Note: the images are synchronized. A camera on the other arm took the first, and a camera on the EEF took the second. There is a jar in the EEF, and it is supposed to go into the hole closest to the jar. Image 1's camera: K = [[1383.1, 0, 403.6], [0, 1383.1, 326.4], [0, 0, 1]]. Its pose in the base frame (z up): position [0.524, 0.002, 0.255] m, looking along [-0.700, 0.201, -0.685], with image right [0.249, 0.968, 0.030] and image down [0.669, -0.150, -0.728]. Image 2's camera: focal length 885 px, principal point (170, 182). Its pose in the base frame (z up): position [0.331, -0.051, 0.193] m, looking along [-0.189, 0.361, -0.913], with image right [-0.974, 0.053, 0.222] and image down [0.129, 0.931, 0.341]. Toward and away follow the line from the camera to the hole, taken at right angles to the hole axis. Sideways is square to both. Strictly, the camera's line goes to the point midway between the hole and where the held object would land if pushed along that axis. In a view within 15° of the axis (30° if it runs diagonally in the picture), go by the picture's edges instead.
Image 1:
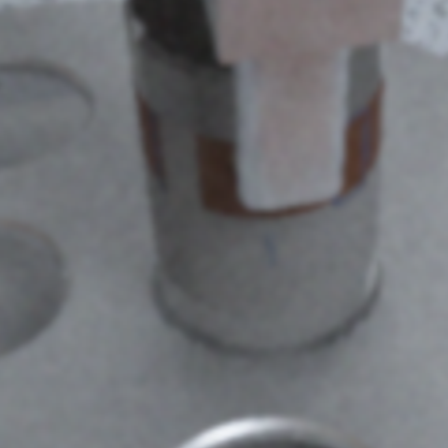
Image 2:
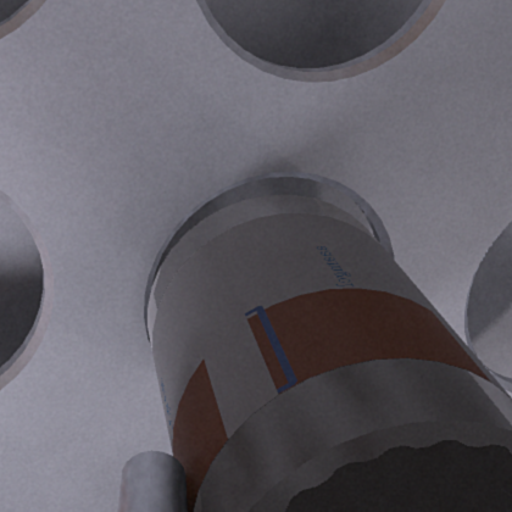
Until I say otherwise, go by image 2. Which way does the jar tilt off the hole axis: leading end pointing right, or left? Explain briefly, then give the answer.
Leading end at (269, 306)
50 mm back along its center line: (345, 463)
If it were straight, that would be at (376, 461)
The difference has a component of 26.5 px left
At about 6.62 px/mm, that's 26.5 / 6.62 = 4.0 mm
Its tail end leans asin(4.0 / 50) = 5° that way, so its leading end points right
So: Right

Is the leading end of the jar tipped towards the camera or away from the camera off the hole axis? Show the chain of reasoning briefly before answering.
Leading end at (269, 306)
50 mm back along its center line: (345, 463)
If it were straight, that would be at (376, 461)
The difference has a component of 15.3 px towards the camera
At about 5.02 px/mm, that's 15.3 / 5.02 = 3.0 mm
Its tail end leans asin(3.0 / 50) = 3° that way, so its leading end points away from the camera
So: Away
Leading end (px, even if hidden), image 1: (268, 270)
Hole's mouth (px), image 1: (267, 277)
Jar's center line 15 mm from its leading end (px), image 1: (266, 225)
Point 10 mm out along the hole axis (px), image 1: (265, 245)
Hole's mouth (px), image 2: (273, 296)
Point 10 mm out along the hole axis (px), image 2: (289, 319)
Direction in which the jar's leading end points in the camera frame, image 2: [-0.12, -0.34, 0.93]
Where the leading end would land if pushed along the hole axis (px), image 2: (263, 298)
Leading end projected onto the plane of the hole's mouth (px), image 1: (269, 283)
